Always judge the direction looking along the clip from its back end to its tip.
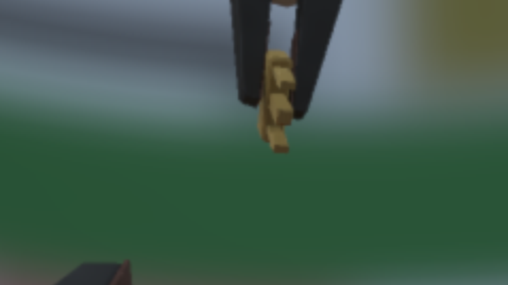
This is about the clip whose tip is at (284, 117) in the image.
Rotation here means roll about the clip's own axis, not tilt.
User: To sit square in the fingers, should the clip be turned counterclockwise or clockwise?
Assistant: counterclockwise

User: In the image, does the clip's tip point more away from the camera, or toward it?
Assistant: toward

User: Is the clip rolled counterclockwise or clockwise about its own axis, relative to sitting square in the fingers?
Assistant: clockwise
